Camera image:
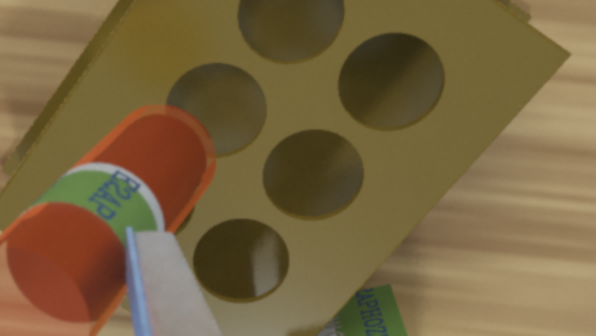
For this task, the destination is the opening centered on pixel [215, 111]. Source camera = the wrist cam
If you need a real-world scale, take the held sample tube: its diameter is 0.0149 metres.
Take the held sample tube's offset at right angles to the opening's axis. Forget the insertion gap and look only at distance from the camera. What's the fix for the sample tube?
Move it away from the camera.

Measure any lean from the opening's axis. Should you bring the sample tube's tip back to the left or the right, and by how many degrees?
The left, 17°

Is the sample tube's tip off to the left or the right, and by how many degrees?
The right, 17°

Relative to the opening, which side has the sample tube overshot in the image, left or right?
Left

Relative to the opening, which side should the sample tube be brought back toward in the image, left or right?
Right

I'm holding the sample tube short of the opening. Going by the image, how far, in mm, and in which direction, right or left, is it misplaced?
7.3 mm, left
